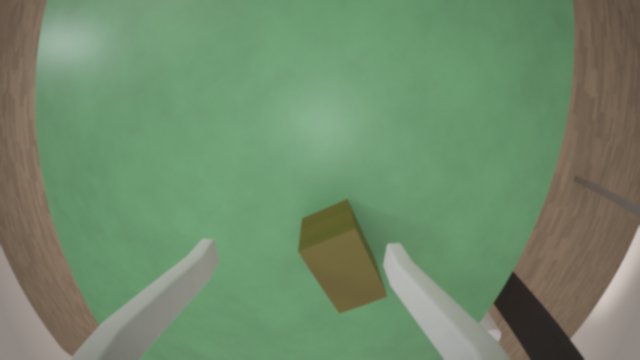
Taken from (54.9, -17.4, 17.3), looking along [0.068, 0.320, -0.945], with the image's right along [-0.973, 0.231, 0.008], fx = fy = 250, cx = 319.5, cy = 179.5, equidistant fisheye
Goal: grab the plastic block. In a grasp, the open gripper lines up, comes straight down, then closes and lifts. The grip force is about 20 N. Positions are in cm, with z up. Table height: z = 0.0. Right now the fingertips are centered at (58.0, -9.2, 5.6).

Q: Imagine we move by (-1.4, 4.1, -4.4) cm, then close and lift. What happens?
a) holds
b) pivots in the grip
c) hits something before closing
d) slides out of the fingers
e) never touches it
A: a
